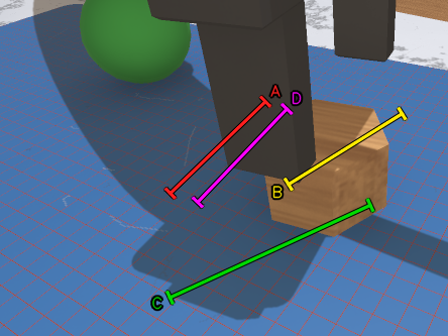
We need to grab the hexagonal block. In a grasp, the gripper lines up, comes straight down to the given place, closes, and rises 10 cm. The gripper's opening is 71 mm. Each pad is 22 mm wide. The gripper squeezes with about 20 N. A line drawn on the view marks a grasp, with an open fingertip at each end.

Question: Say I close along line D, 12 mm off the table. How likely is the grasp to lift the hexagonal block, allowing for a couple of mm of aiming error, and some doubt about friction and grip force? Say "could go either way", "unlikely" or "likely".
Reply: unlikely
